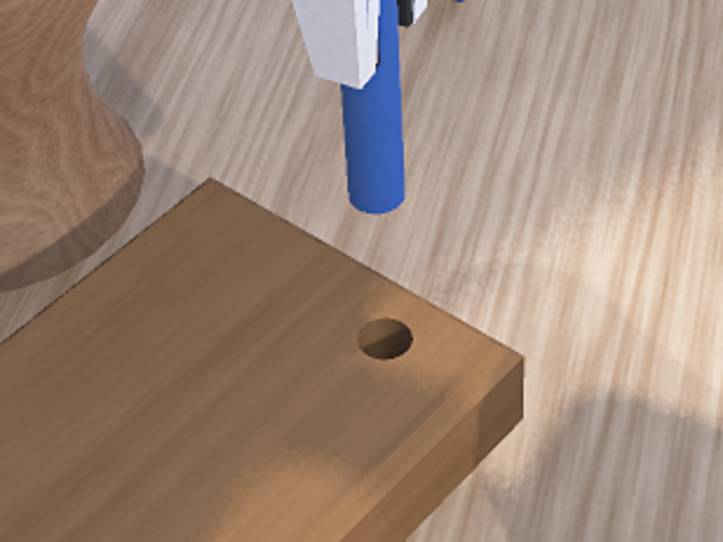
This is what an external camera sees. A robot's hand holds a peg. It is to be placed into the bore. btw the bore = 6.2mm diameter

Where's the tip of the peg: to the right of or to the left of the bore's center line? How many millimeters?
0 mm

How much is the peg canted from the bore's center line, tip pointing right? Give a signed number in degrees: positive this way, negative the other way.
0.0

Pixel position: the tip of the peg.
(376, 197)

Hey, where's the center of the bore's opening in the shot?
(384, 338)

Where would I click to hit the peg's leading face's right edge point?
(400, 196)

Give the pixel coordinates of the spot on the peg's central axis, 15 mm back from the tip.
(370, 88)

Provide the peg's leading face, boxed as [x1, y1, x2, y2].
[353, 181, 400, 214]

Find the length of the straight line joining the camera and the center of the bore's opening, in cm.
21.4 cm

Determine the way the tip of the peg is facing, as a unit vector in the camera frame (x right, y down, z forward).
[0.08, 0.78, 0.62]

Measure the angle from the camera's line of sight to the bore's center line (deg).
42.4°

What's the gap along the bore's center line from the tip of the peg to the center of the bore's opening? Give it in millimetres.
22 mm

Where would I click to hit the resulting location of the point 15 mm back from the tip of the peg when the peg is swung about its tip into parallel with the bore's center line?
(370, 88)

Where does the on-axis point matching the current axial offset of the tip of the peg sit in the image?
(376, 197)

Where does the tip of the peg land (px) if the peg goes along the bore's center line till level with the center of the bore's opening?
(384, 338)
